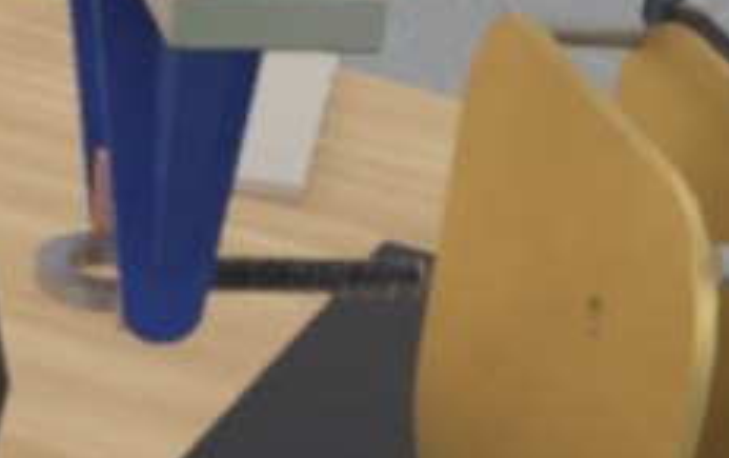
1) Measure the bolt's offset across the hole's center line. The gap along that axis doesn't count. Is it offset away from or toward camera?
Away
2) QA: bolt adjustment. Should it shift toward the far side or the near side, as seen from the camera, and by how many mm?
Near side, 9.4 mm
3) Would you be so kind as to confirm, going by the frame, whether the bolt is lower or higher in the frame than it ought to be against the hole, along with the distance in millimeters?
Higher, 4.5 mm
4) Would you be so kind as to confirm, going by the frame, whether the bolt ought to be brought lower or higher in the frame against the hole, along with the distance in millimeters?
Lower, 4.5 mm
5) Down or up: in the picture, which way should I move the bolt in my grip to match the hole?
down
